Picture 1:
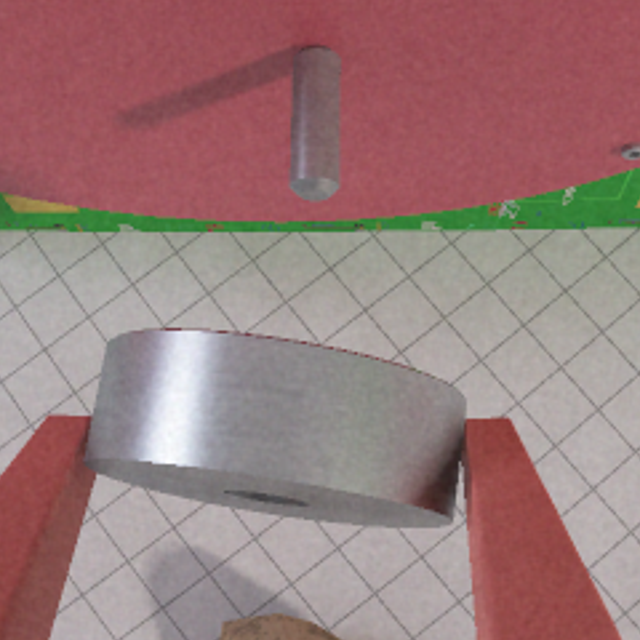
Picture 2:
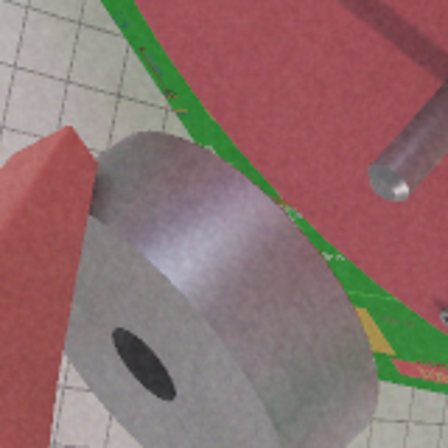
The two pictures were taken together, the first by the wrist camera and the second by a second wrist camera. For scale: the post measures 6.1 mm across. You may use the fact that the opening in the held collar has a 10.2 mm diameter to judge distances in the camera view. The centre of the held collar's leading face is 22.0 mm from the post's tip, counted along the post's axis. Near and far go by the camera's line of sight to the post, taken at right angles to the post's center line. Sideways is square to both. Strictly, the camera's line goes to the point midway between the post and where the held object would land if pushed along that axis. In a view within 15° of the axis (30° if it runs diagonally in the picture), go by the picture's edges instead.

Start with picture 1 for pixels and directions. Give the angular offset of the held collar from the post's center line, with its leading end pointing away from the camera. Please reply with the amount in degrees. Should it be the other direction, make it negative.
-1
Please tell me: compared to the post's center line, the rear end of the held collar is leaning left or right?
left
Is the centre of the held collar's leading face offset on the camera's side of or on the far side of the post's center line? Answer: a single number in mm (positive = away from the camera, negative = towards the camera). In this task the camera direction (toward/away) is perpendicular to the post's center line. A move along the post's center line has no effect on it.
4.1
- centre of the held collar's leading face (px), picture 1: x=285, y=379
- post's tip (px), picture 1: x=314, y=195
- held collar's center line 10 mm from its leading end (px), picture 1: x=273, y=461
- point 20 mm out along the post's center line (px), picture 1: x=312, y=356
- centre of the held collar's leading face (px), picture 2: x=235, y=290
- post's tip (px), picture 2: x=382, y=189
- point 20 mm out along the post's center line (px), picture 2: x=281, y=303
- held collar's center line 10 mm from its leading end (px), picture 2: x=172, y=341
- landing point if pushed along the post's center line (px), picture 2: x=348, y=167
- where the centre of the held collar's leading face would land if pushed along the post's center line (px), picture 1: x=289, y=206
